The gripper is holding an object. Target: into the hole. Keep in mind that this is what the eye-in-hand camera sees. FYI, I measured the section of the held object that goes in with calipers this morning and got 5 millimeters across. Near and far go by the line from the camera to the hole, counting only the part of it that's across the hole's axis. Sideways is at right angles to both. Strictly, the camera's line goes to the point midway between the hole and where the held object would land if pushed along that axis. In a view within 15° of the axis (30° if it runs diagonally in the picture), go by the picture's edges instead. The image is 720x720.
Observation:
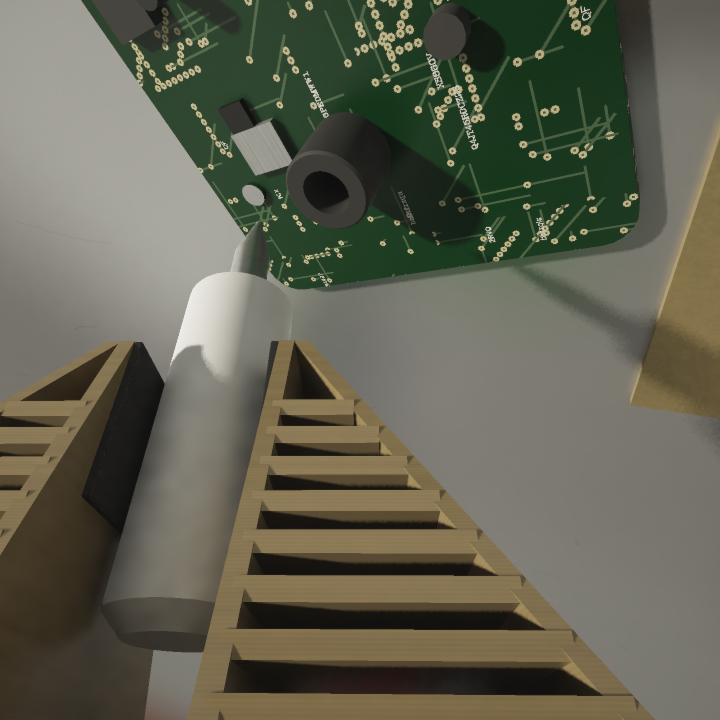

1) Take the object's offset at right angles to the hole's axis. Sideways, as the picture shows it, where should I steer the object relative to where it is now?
Further right

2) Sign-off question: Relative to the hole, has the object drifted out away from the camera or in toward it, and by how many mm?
Out away from the camera, 4.2 mm

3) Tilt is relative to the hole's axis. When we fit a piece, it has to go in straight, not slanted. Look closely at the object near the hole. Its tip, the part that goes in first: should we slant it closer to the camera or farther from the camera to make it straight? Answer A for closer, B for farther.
A

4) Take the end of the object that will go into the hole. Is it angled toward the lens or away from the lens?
Away from the lens

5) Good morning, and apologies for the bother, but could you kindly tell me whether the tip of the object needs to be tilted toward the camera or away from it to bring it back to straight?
Toward

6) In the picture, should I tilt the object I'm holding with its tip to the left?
No
